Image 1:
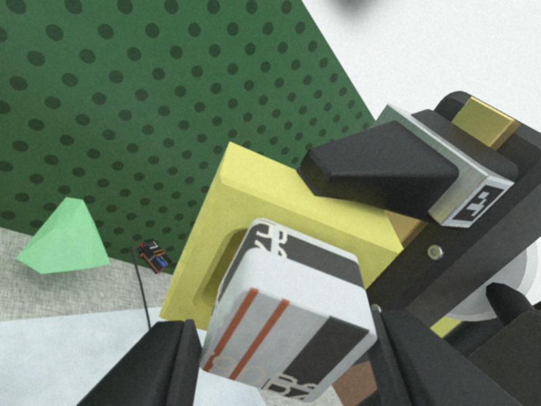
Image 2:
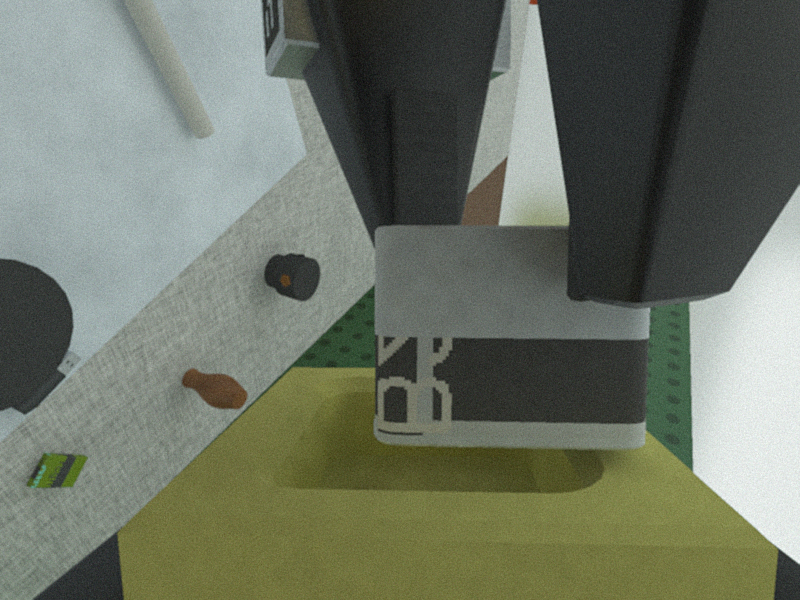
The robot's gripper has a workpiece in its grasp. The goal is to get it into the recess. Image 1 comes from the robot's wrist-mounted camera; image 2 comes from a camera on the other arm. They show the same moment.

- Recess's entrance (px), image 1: (270, 291)
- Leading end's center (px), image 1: (284, 274)
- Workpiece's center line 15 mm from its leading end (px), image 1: (283, 324)
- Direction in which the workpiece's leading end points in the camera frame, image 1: [0.06, -0.51, 0.86]
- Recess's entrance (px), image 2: (425, 417)
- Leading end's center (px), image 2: (491, 408)
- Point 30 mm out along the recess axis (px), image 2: (423, 178)
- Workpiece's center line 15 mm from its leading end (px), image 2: (493, 290)
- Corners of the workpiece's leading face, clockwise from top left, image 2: (390, 381), (567, 384), (654, 452), (372, 446)
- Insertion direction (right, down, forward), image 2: [0.02, 0.99, 0.13]
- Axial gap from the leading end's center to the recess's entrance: 1 mm
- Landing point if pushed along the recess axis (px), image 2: (491, 417)
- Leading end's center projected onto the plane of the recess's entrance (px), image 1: (284, 271)

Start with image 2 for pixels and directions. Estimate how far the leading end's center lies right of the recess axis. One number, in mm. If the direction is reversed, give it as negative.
+8

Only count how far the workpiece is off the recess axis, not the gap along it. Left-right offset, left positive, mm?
-8 mm

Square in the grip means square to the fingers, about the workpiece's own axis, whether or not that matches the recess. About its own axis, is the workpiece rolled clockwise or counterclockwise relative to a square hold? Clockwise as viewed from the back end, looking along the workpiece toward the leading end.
Clockwise

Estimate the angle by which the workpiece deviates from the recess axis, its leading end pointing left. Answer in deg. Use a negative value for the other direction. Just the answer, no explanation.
+0.7

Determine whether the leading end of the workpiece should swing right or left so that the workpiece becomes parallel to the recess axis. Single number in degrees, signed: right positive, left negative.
+0.7

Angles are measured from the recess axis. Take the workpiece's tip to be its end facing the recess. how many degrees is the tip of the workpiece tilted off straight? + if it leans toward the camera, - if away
+3.9°

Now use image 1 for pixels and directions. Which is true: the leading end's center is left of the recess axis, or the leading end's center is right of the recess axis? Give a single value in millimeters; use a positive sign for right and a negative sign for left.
+4

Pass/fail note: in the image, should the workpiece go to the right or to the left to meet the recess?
To the left
